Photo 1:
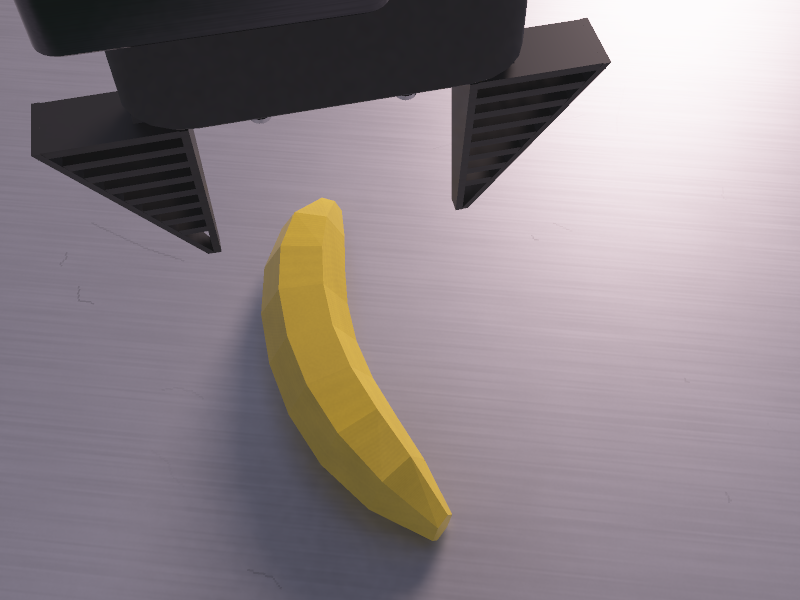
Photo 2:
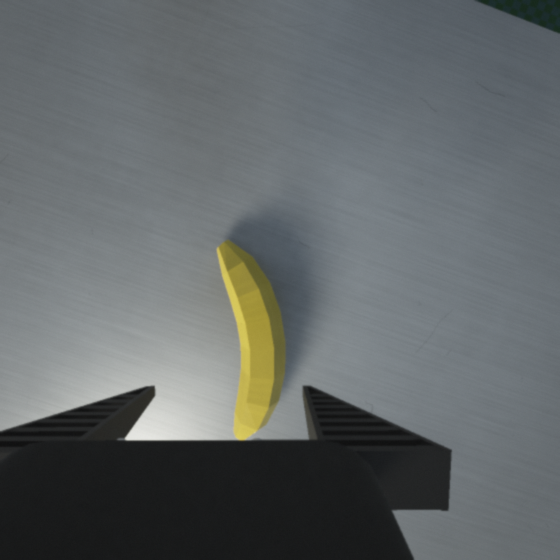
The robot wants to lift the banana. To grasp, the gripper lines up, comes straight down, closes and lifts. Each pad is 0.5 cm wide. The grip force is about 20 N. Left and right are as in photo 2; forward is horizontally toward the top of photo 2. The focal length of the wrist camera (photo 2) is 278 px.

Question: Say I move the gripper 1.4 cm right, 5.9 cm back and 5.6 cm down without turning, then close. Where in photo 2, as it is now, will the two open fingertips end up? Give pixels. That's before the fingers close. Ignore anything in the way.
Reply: (214, 435) and (314, 435)

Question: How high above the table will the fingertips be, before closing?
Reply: 1.3 cm

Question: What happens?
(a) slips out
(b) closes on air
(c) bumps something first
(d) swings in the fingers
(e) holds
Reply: a

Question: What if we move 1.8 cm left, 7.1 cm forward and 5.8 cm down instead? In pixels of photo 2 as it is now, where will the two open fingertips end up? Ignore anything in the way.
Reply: (162, 242) and (266, 242)

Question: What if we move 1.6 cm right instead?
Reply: (189, 390) and (336, 390)

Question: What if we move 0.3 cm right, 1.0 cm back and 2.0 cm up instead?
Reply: (142, 439) and (315, 438)

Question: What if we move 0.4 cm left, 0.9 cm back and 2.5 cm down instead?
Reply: (167, 384) and (291, 384)

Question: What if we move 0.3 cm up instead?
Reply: (152, 393) and (303, 393)

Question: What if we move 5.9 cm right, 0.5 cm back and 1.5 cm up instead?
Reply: (282, 419) and (447, 418)
